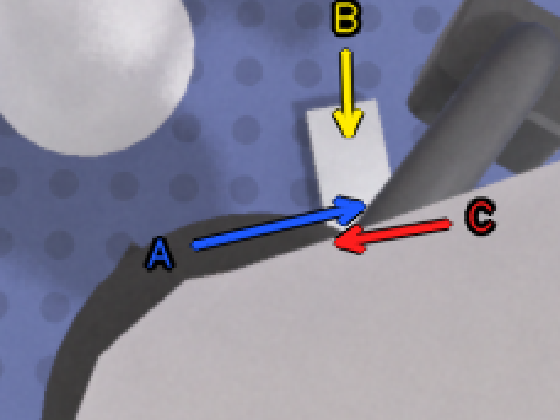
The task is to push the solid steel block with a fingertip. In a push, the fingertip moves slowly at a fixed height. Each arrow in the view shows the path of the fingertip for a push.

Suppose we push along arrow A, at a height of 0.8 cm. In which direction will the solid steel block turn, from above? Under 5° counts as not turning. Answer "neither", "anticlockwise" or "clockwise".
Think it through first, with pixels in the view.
The push goes from (195, 245) to (359, 206).
In the view, it goes mostly right.
The center of mass is at (351, 173).
The push's line passes below the center of mass.
Pushing right, below the center of mass, turns it counterclockwise.
Answer: anticlockwise
